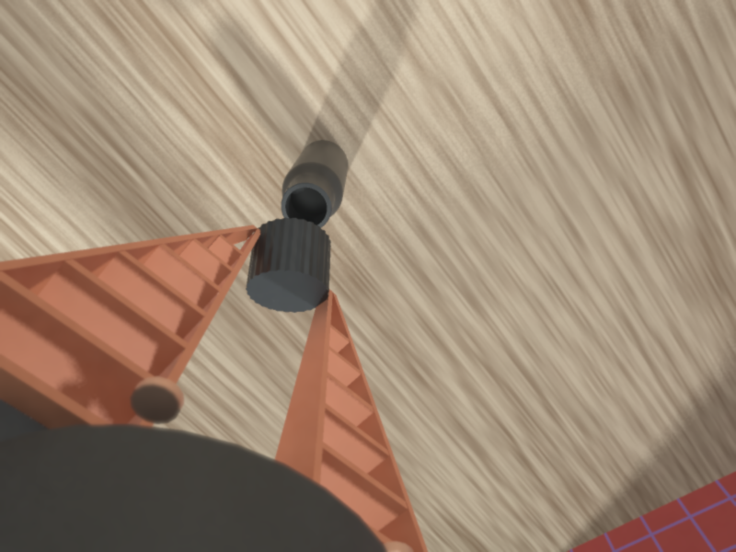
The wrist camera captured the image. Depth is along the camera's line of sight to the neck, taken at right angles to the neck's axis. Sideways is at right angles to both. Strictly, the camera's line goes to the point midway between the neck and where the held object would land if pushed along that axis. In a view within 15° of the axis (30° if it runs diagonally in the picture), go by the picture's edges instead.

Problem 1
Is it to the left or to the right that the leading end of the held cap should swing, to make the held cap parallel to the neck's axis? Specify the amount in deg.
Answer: right, 13.3°
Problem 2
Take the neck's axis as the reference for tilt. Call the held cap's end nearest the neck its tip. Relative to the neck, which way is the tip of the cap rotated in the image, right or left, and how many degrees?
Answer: Left, 13.3 degrees
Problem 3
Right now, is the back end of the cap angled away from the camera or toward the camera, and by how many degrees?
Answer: Away from the camera, 31.0 degrees
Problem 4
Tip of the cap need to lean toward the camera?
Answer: No
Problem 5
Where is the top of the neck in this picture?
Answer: [306, 207]
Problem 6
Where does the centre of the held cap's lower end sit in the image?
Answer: [292, 242]
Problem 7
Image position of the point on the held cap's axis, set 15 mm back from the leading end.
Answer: [288, 283]
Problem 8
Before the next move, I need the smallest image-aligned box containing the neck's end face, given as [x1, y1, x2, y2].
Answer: [280, 182, 331, 232]
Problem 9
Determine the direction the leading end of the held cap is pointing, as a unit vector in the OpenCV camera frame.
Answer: [-0.01, -0.84, 0.54]
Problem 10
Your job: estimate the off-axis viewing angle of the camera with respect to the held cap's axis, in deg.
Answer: 53.6°
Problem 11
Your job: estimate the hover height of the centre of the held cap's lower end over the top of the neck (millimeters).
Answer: 39 mm
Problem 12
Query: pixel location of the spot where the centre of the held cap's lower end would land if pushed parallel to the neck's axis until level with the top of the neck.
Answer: [306, 207]
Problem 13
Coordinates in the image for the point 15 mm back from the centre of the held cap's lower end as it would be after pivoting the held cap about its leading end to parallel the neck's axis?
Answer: [285, 260]
